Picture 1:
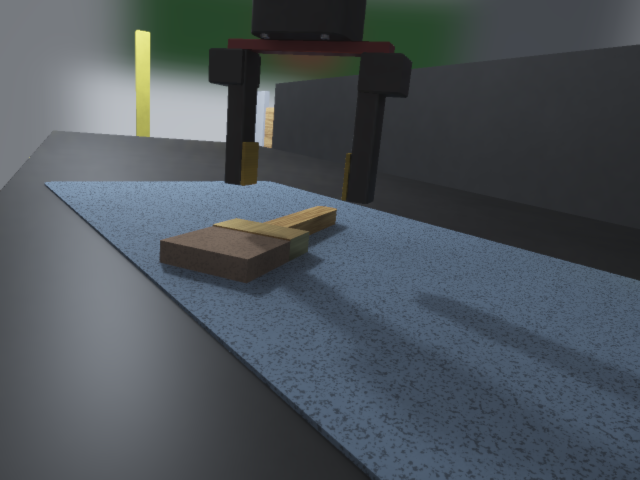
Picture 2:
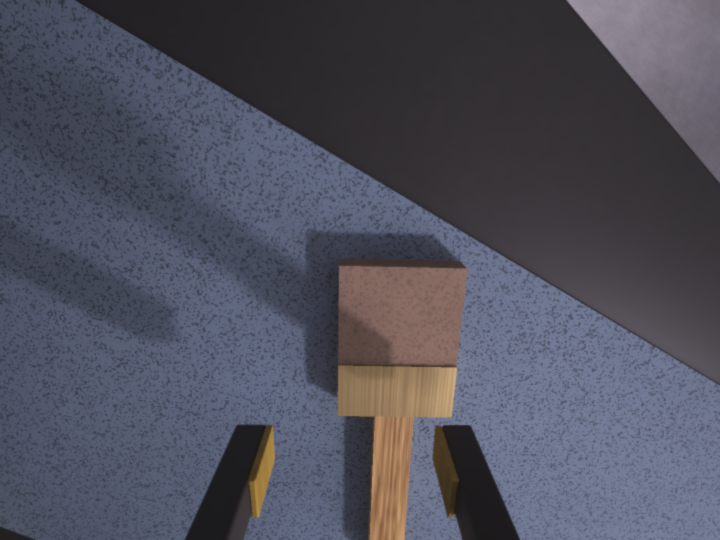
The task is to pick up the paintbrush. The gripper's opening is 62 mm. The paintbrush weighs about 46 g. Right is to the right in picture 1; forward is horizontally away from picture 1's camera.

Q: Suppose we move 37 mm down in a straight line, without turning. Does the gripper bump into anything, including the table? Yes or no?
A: Yes
